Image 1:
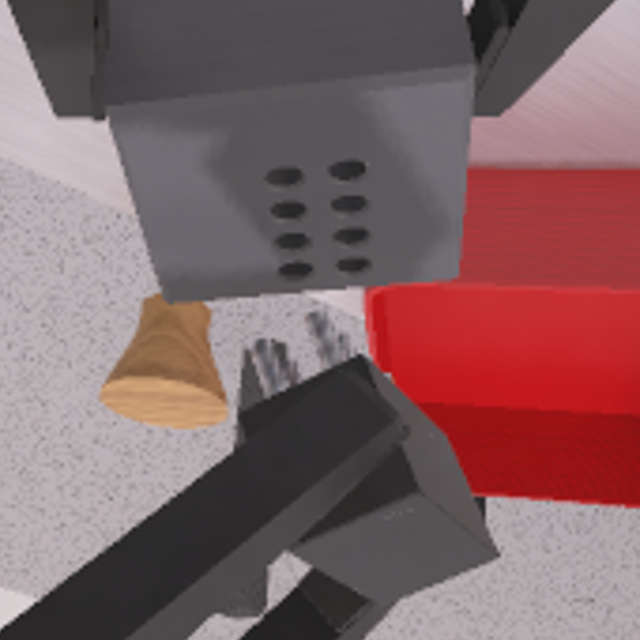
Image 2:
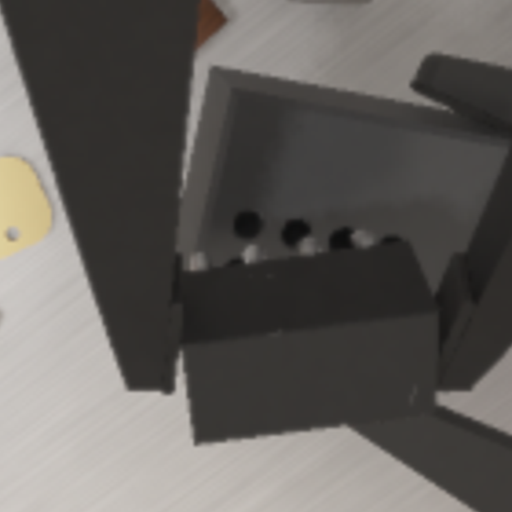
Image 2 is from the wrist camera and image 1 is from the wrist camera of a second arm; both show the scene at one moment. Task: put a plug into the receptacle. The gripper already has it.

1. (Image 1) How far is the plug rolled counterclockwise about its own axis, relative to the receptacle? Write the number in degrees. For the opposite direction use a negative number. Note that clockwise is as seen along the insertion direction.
19
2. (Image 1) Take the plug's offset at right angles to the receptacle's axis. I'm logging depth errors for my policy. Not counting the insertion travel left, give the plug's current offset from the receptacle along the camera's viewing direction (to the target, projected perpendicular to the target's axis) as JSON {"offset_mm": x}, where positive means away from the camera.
{"offset_mm": 8.9}
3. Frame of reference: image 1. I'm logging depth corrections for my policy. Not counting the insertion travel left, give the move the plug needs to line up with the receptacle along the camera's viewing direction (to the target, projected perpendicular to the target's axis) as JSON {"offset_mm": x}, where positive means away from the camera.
{"offset_mm": -8.9}
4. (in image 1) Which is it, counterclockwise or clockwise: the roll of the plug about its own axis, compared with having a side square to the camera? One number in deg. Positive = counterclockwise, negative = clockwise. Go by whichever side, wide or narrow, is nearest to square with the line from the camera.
13
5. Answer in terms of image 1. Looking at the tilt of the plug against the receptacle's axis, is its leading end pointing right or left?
left
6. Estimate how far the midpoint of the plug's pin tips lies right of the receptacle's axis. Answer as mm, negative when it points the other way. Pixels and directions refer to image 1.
-1.6
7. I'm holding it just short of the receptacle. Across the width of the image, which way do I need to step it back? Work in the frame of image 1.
To the right.
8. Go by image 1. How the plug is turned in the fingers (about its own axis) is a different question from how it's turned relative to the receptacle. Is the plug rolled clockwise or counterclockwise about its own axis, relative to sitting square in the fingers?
counterclockwise
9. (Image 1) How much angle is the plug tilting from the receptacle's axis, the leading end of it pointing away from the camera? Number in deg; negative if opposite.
1
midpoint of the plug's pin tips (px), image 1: (322, 362)
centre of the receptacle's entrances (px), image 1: (320, 225)
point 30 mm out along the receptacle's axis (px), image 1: (344, 434)
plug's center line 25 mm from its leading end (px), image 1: (392, 537)
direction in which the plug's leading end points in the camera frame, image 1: [-0.22, -0.76, 0.61]
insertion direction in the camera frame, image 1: [0.01, -0.82, 0.57]
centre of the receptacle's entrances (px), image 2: (314, 261)
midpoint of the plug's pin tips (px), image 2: (282, 273)
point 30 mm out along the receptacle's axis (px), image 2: (359, 324)
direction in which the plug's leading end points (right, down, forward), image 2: [-0.03, -0.64, 0.77]
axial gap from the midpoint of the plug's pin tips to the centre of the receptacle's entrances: 15.9 mm
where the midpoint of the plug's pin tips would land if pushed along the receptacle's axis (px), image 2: (264, 243)
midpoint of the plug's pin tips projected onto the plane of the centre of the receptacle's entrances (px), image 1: (311, 259)
